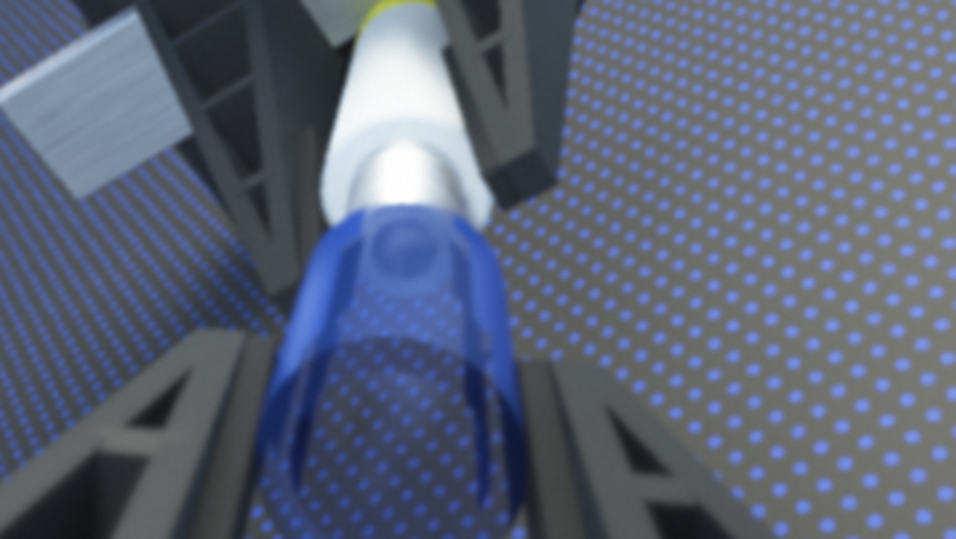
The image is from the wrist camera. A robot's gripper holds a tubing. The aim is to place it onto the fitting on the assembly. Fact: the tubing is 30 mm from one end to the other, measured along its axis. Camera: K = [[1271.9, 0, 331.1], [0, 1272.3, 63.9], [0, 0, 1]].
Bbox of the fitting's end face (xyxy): [353, 200, 455, 296]
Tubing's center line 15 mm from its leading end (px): (398, 367)
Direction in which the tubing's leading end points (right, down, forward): [0.09, -0.18, 0.98]
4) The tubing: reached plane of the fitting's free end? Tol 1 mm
No
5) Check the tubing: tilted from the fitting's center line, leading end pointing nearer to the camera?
No
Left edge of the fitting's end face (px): (353, 246)
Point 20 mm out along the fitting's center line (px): (399, 341)
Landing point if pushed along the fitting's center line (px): (406, 249)
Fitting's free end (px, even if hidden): (404, 249)
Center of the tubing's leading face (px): (404, 295)
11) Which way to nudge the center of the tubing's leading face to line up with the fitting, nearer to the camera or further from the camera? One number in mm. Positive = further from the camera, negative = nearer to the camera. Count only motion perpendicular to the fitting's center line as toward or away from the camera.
0
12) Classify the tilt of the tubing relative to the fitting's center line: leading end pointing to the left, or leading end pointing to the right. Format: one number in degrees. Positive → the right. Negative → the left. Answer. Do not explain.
+1
